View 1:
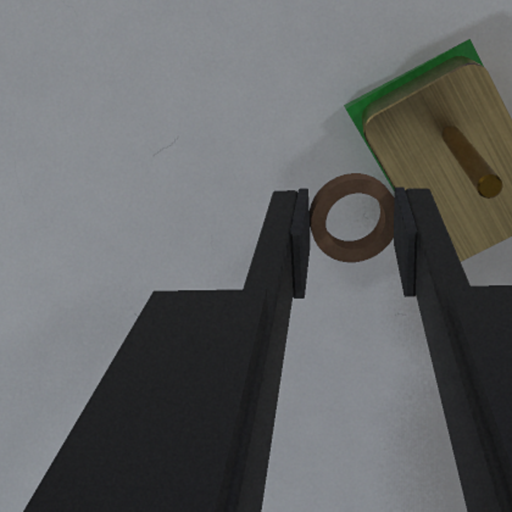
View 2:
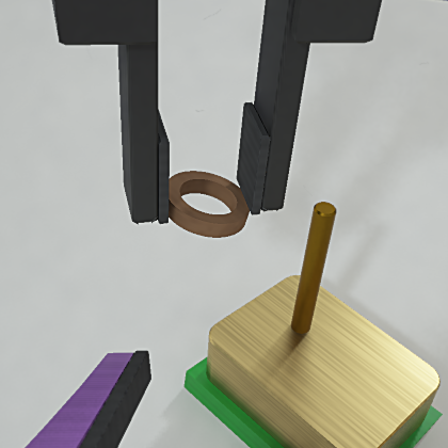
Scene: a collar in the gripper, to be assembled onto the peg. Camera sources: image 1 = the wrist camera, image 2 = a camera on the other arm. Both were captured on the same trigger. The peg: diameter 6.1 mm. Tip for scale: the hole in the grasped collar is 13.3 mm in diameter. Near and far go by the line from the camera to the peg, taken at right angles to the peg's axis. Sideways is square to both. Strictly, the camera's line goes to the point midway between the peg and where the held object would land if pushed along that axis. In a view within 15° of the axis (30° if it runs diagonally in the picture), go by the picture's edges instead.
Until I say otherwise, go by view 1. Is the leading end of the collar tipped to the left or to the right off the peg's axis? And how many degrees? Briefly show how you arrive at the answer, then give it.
Leading end at [351, 214]
10 mm back along its center line: [362, 233]
If it were straight, that would be at [352, 233]
The difference has a component of 8.7 px to the right
At about 4.75 px/mm, that's 8.7 / 4.75 = 1.8 mm
Its back end leans asin(1.8 / 10) = 10° that way, so its leading end points to the left
Answer: 10° left
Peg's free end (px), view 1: [490, 187]
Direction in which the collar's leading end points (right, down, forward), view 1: [-0.20, -0.28, 0.94]
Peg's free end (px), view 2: [325, 207]
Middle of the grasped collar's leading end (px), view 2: [204, 210]
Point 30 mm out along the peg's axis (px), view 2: [347, 103]
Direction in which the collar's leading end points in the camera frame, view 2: [-0.33, 0.74, 0.59]
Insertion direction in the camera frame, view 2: [-0.15, 0.73, 0.67]
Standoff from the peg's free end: 5.7 mm
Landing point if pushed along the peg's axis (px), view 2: [203, 229]
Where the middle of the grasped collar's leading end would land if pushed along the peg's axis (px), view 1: [351, 204]
